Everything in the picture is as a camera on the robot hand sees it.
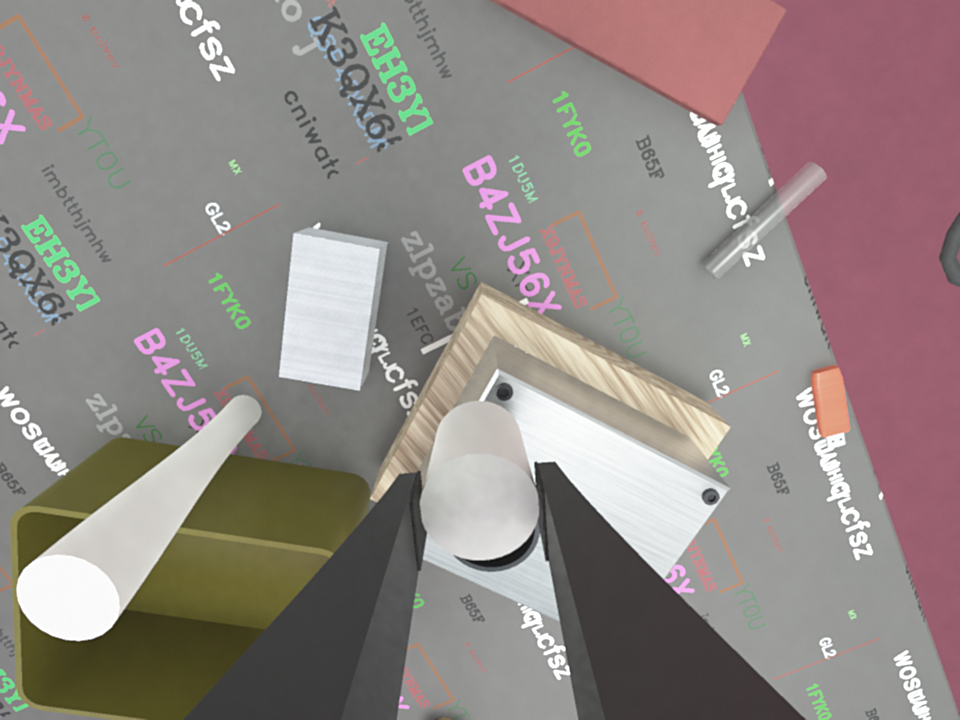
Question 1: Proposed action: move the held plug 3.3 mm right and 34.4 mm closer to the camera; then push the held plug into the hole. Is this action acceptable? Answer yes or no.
No. That move goes the wrong way. Move the held plug 3.3 mm right and 34.4 mm farther from the camera. Then guide it straight in.
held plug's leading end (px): (478, 441)
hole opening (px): (491, 530)
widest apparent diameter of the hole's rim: 86 px
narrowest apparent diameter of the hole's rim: 75 px
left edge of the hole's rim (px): (448, 531)
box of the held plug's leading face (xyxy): [436, 401, 521, 479]
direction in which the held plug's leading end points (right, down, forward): [-0.01, -0.29, 0.96]
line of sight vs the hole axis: 32°
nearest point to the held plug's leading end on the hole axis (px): (492, 536)
